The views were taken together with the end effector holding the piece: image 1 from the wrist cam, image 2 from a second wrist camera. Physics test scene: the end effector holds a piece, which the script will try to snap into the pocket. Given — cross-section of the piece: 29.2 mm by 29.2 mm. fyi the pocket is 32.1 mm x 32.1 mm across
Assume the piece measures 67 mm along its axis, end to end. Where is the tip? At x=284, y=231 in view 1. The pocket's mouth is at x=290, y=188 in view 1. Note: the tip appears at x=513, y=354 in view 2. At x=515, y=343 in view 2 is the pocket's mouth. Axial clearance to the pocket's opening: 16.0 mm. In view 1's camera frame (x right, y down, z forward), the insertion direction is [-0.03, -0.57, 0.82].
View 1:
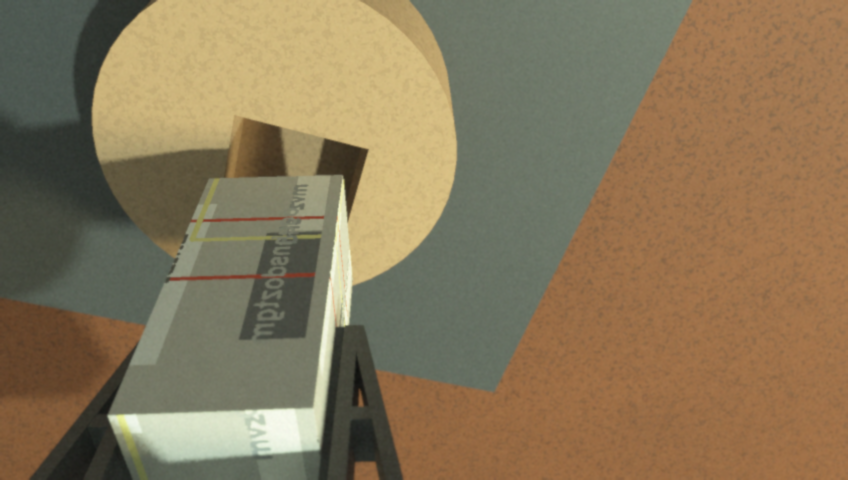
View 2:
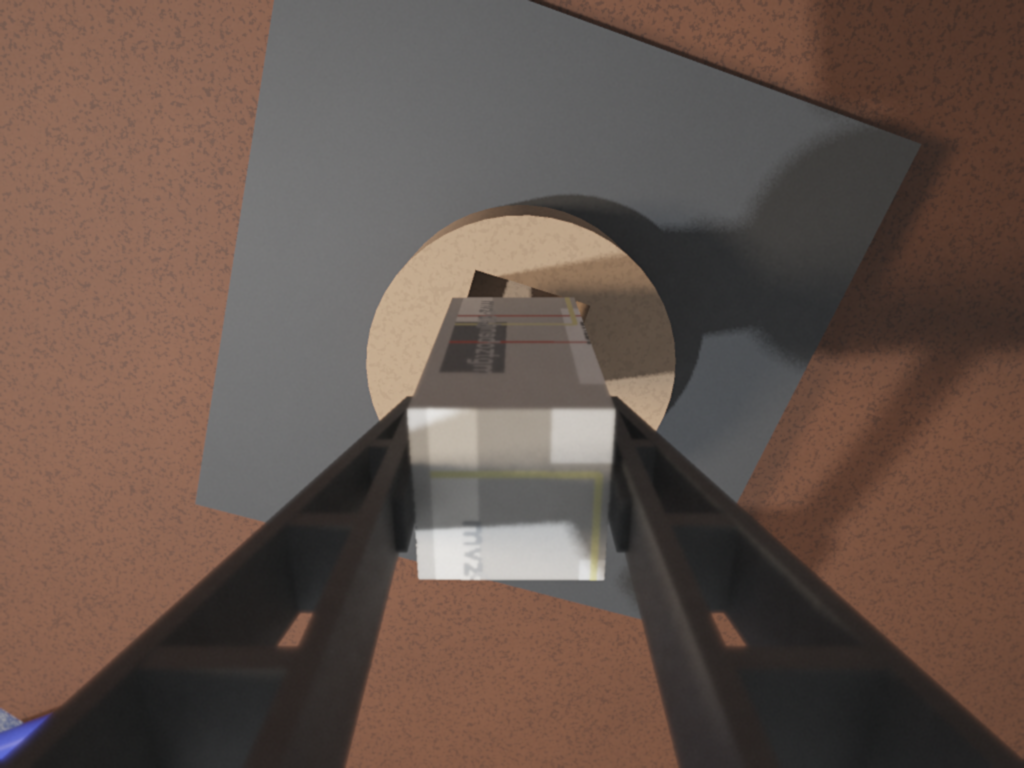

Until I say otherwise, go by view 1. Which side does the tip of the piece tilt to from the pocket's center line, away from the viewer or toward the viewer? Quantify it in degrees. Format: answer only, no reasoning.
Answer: 0°
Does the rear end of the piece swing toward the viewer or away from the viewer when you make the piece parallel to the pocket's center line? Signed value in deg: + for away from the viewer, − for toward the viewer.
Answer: 0
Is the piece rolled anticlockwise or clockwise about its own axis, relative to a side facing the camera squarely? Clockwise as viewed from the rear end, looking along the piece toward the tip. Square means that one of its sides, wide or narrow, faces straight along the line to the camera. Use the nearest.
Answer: Anticlockwise
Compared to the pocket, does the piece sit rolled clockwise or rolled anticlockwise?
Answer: Anticlockwise
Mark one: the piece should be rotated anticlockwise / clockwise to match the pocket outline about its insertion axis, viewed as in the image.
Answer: clockwise
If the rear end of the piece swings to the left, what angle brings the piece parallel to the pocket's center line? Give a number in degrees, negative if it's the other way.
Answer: 0
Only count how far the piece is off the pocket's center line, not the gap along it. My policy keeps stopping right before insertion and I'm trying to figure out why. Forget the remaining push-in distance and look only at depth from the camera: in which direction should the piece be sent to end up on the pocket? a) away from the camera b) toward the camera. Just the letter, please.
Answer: b
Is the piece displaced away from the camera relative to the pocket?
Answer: Yes
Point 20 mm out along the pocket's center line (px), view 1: x=278, y=234
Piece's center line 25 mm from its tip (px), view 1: x=268, y=301
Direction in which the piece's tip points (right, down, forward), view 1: [-0.04, -0.57, 0.82]
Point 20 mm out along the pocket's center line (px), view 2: x=515, y=367
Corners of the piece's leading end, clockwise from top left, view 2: x=452, y=297, x=574, y=297, x=570, y=409, x=456, y=408
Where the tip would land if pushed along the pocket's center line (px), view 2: x=513, y=336
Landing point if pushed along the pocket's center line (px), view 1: x=293, y=195
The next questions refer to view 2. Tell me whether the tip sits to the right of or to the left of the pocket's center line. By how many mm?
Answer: 1 mm left
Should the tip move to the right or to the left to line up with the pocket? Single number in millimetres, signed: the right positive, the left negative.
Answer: 1
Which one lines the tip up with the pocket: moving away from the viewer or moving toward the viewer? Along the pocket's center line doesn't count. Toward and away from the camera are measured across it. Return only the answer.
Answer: Away
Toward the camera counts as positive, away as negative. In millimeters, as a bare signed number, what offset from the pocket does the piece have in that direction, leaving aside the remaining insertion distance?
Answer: 2
